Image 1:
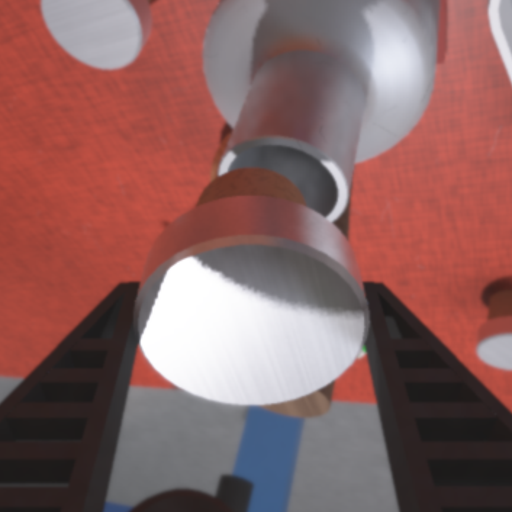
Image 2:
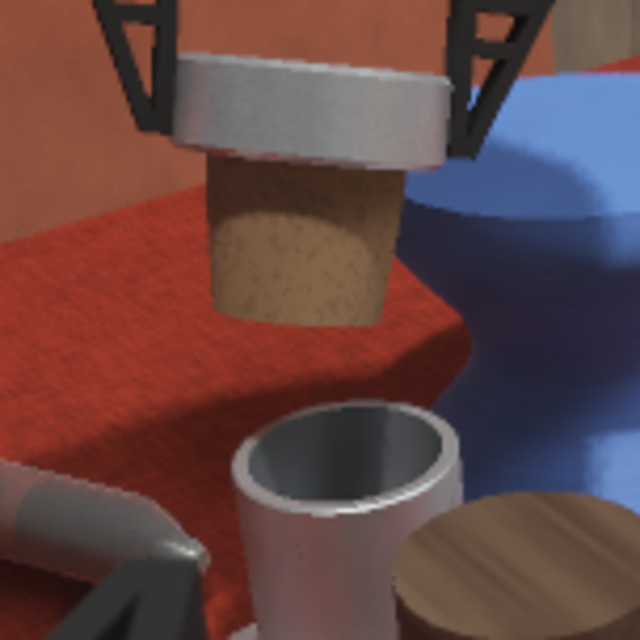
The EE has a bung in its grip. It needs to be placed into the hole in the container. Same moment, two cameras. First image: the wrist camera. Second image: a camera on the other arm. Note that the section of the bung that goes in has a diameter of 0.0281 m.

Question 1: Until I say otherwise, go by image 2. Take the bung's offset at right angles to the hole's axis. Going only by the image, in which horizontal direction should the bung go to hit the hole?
Rightward
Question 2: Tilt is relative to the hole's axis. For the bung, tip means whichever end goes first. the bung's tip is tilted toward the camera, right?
yes
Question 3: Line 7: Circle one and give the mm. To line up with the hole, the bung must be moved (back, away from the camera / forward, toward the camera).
Forward, toward the camera, 8.9 mm
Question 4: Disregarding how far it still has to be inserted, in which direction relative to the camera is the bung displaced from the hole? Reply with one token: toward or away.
away
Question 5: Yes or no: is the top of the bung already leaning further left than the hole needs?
no
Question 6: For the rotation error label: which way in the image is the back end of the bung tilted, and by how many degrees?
Right, 11°
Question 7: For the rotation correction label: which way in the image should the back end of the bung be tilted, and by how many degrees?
Left, 11°
